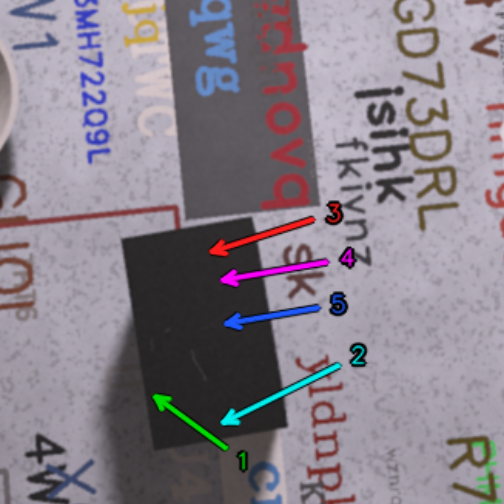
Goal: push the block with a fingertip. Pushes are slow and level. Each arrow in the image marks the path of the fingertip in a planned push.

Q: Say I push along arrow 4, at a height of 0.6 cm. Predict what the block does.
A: It slides, and turns counterclockwise by about 20° (seen from above).
